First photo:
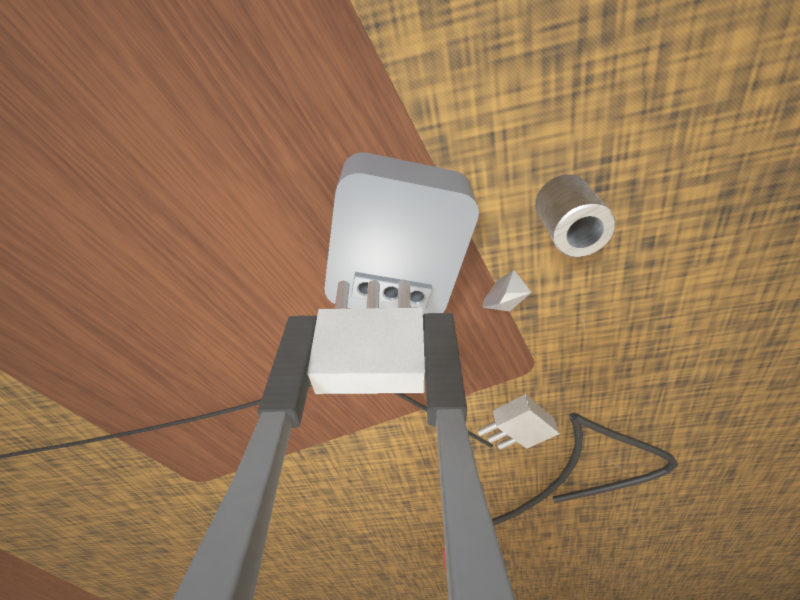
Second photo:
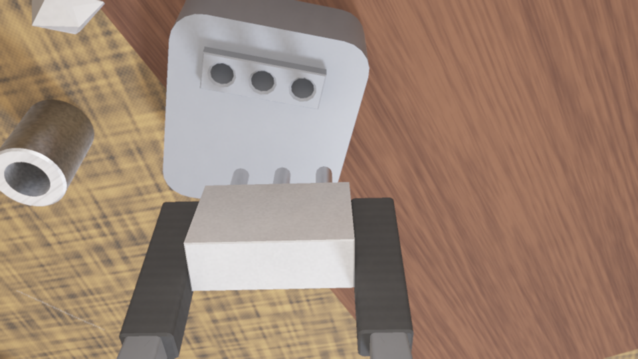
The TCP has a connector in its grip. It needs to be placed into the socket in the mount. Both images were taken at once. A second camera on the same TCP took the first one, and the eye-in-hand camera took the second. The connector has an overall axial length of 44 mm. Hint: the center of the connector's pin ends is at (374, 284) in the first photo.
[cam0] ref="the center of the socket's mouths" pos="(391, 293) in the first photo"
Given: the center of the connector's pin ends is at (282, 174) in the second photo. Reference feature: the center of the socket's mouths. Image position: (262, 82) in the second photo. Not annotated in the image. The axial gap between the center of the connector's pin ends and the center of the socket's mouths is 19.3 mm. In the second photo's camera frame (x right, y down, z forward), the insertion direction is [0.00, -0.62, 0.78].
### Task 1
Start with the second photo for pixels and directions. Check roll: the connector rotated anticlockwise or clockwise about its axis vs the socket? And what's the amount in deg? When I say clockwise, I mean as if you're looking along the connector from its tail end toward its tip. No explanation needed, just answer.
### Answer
Anticlockwise, 13°
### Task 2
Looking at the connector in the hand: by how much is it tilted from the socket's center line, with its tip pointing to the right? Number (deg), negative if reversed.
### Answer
2
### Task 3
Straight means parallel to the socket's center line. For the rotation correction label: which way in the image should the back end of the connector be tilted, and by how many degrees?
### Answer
Right, 2°
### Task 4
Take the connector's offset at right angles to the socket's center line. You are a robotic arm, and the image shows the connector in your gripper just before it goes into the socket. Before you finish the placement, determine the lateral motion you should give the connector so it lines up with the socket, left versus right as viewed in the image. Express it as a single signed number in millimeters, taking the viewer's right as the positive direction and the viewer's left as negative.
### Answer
-9.0 mm
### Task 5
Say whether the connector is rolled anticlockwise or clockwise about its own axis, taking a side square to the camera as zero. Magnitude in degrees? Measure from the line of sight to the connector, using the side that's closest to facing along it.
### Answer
Anticlockwise, 10°
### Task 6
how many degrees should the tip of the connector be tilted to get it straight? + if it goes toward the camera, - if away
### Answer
+11°
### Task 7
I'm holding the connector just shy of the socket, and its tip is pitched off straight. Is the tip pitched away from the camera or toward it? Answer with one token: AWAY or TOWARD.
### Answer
AWAY
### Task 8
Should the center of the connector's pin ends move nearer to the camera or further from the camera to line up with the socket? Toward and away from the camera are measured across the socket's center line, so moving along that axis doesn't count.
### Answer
Nearer
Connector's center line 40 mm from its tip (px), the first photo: (368, 372)
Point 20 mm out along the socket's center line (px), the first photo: (390, 322)
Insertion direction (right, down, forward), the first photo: [0.00, -0.62, 0.78]
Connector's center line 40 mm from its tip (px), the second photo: (272, 254)
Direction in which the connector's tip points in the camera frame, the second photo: [0.00, -0.46, 0.89]
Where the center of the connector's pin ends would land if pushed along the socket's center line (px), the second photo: (285, 137)
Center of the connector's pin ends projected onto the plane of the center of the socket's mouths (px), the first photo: (376, 257)
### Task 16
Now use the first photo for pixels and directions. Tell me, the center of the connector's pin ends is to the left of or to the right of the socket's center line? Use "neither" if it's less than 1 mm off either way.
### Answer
Left
